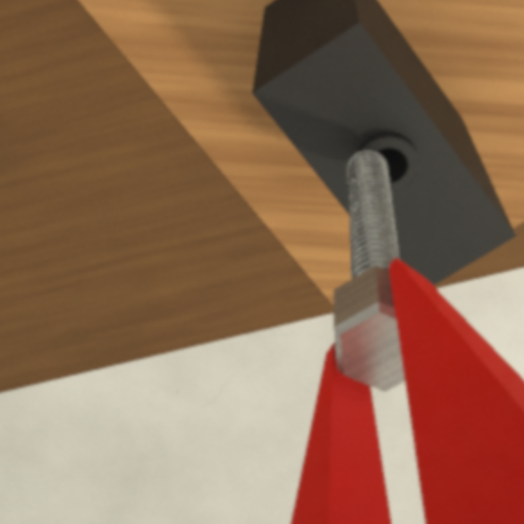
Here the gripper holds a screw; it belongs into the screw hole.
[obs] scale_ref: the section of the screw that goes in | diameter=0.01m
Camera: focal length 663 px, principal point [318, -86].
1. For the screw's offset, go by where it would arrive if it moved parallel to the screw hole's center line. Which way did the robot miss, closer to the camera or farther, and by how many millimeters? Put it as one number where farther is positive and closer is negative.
-3.1 mm
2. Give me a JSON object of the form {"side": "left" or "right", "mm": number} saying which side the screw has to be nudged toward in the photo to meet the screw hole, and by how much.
{"side": "right", "mm": 5.2}
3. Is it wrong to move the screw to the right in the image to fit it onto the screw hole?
No
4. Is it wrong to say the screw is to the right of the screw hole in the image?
Yes
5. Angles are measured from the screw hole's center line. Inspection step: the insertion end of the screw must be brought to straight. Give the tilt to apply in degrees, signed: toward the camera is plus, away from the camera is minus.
2°
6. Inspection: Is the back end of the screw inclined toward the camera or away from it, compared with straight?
The back end is inclined 2° toward the camera.
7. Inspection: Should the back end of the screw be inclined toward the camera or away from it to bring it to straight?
The back end should be inclined 2° away from the camera.
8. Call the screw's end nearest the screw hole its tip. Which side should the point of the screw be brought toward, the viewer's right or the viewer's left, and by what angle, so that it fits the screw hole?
The viewer's left, 3°
